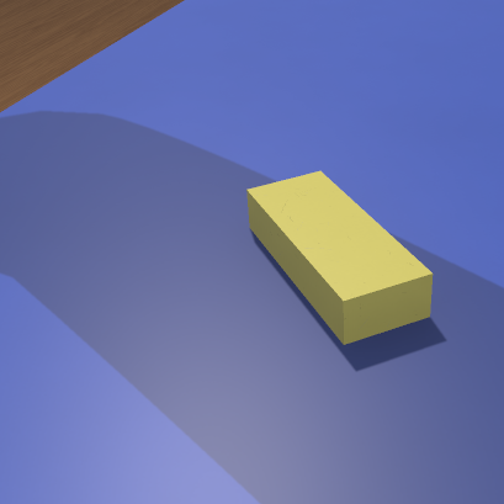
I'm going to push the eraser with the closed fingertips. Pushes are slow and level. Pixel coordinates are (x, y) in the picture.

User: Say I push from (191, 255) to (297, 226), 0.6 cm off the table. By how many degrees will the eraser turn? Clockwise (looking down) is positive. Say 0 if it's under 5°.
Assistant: 21
